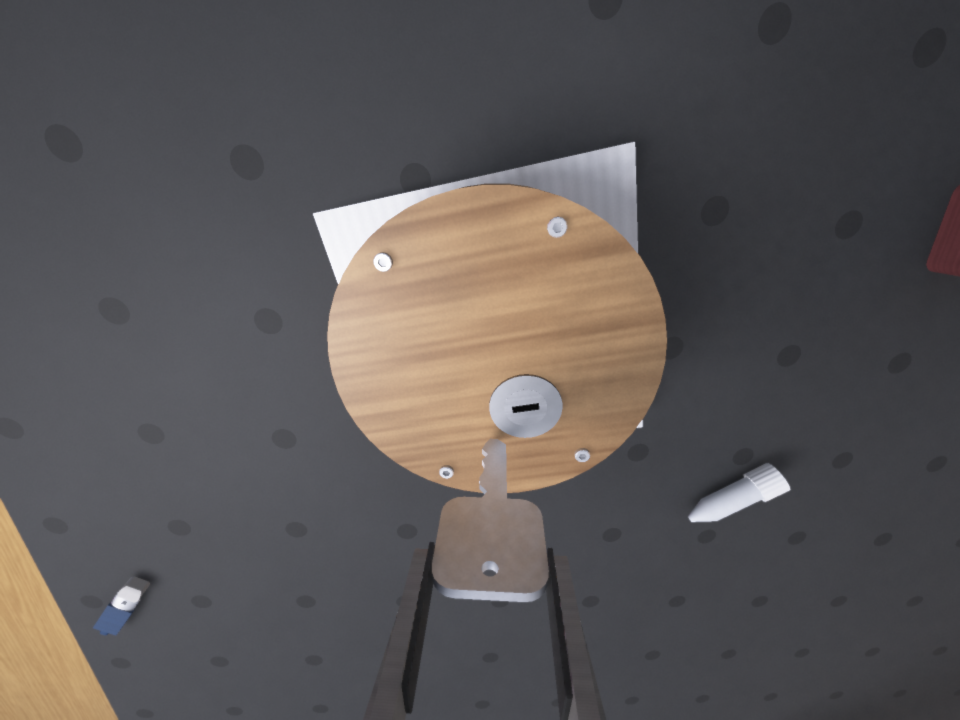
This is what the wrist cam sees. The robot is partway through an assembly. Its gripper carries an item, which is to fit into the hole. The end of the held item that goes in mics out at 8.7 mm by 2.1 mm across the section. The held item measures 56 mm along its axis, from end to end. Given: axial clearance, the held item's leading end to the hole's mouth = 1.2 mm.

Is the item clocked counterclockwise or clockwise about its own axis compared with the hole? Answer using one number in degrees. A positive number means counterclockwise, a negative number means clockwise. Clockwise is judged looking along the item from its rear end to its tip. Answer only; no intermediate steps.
-12
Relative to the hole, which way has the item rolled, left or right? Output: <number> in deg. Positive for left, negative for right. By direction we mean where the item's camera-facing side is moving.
-12
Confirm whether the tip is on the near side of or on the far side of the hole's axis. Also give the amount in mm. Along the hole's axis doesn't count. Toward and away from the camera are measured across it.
12.9 mm to the far side
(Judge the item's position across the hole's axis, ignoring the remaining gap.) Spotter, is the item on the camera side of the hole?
No
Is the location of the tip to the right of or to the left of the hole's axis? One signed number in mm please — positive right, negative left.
-11.6
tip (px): (493, 441)
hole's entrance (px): (525, 408)
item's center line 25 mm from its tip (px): (492, 492)
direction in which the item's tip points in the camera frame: [0.05, -0.43, 0.90]
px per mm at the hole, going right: 2.9
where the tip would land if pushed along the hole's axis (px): (493, 439)
